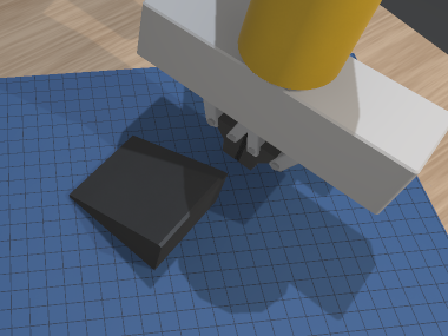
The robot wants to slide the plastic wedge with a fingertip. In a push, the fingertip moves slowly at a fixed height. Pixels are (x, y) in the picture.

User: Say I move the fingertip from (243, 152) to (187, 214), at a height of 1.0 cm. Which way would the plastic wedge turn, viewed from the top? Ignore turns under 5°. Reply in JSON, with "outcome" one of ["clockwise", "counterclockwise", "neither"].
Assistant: {"outcome": "clockwise"}
